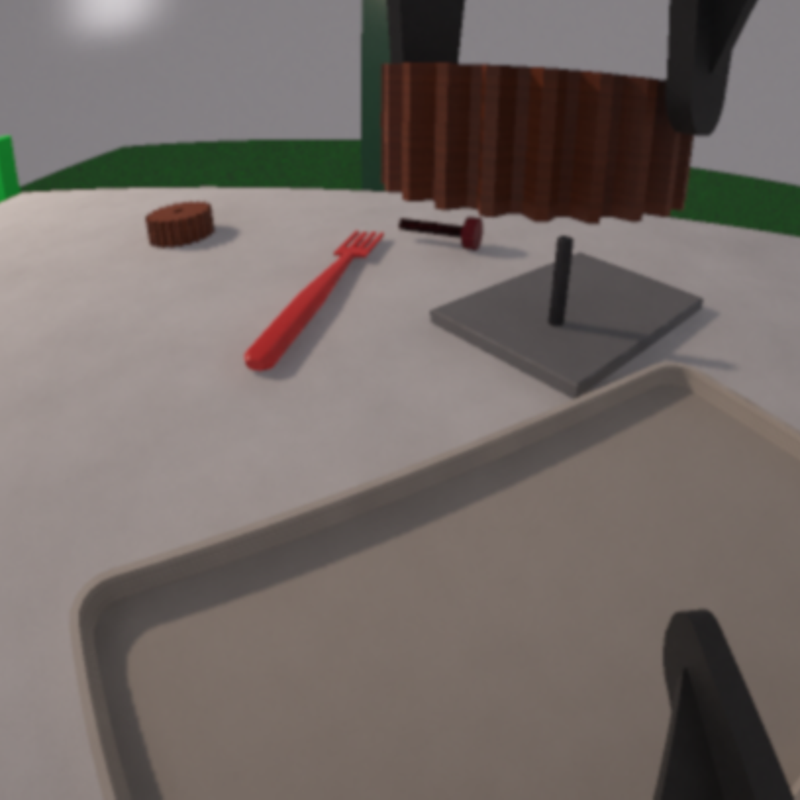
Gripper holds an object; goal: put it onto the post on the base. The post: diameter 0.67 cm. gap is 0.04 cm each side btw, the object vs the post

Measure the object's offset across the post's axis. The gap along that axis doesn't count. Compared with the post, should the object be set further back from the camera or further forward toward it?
Further back
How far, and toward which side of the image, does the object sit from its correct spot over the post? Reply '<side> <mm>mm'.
left 8.0mm
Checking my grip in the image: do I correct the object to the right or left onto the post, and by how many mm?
Right, 8.0 mm
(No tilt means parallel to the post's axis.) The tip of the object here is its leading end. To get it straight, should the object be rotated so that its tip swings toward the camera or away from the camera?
Away from the camera
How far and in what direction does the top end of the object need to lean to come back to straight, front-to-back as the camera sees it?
2° toward the camera
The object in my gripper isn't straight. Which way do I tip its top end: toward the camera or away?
Toward the camera.
